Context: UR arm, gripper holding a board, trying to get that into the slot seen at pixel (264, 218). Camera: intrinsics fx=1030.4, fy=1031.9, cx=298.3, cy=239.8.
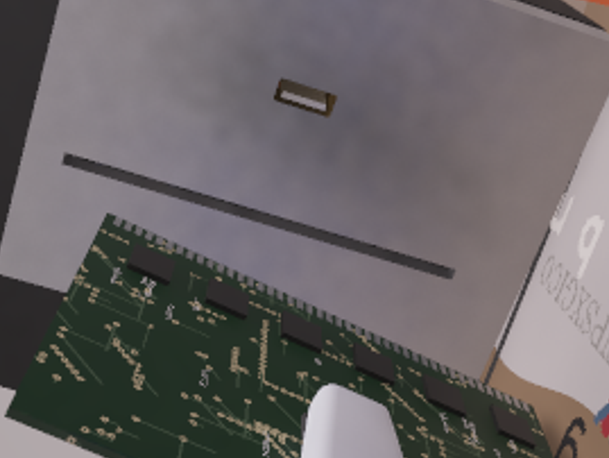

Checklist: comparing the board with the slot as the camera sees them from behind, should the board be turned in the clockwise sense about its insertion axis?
No
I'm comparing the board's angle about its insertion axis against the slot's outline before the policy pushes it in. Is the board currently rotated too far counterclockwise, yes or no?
No.
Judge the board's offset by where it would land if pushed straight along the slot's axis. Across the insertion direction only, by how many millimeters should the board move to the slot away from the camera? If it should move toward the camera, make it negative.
-5 mm
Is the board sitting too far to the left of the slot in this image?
No
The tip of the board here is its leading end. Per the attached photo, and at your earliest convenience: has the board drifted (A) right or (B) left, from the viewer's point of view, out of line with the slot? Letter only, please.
A
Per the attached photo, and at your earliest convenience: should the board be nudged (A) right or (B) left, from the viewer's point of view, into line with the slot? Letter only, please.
B
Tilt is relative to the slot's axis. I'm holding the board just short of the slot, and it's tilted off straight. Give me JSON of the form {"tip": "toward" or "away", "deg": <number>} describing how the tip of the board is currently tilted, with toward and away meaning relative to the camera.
{"tip": "away", "deg": 2}
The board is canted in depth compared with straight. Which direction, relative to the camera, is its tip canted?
Away from the camera
